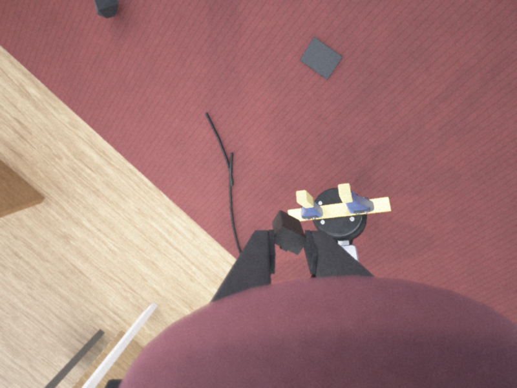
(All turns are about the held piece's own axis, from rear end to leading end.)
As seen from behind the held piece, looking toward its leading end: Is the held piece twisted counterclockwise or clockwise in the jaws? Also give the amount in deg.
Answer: clockwise, 30 degrees

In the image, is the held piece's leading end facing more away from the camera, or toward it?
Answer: away
